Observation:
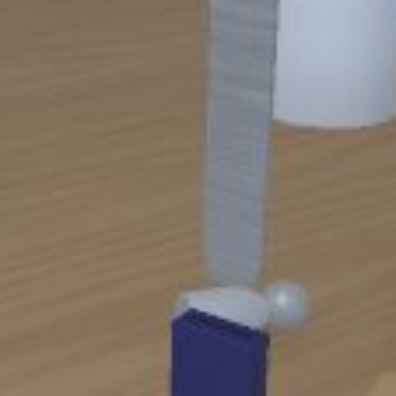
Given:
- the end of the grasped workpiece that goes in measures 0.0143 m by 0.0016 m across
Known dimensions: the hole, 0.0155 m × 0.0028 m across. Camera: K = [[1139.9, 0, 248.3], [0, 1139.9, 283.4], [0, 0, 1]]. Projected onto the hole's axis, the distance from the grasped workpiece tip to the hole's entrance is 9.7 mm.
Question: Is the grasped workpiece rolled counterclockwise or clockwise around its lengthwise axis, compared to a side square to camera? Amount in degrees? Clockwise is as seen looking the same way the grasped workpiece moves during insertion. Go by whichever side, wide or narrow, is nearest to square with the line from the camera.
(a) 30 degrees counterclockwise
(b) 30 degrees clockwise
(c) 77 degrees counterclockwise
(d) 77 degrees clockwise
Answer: b
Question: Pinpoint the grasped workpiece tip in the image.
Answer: (231, 283)
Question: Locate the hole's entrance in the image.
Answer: (220, 326)
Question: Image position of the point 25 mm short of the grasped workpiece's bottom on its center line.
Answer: (236, 174)
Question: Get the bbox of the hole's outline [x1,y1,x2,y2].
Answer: [187, 314, 254, 339]
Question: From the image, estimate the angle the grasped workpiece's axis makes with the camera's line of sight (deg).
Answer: 64 degrees
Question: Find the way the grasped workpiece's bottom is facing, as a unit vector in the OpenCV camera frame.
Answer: [-0.05, 0.90, 0.44]
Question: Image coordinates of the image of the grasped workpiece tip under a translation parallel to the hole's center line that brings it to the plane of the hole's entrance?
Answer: (230, 323)
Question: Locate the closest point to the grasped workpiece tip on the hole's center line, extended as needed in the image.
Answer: (222, 286)
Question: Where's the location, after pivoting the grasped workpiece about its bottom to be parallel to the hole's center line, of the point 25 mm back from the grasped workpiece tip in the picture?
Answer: (236, 174)
